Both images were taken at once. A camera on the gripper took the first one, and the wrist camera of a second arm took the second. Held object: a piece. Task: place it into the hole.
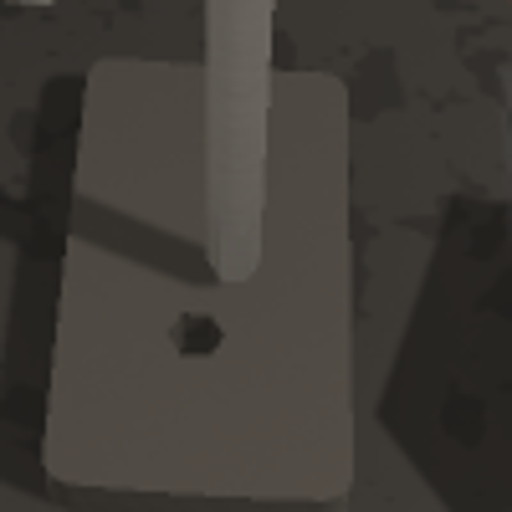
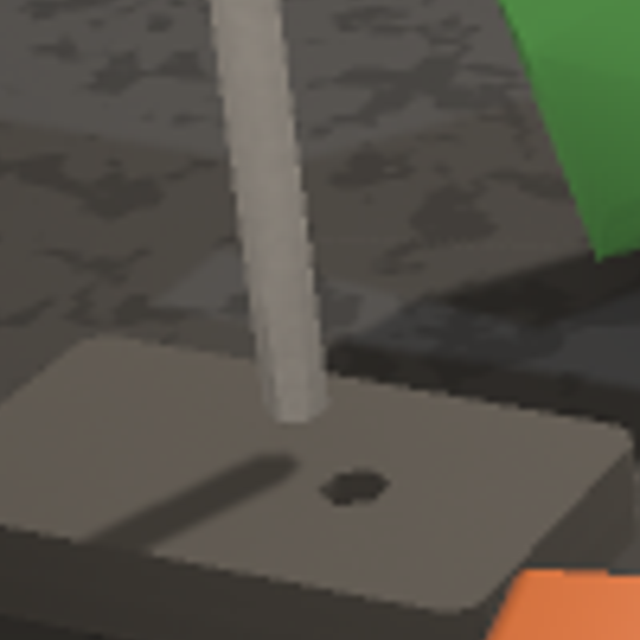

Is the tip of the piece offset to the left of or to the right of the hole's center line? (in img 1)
right
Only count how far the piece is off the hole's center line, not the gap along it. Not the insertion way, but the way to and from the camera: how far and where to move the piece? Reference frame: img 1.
6.1 mm closer to the camera
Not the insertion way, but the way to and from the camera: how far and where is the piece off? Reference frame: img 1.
6.1 mm too far from the camera
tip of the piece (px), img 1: x=234, y=263
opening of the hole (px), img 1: x=195, y=335
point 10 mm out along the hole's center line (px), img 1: x=197, y=287
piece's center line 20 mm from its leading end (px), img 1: x=236, y=157
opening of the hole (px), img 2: x=354, y=487
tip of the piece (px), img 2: x=297, y=410
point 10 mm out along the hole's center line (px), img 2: x=338, y=367
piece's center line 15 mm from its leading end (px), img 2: x=274, y=231
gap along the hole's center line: 3.6 mm
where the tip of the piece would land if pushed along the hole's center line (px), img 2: x=303, y=452
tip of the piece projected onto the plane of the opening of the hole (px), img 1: x=232, y=280
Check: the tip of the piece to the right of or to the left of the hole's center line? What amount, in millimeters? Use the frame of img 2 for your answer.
3.2 mm left
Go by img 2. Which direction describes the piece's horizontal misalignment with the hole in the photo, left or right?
Left
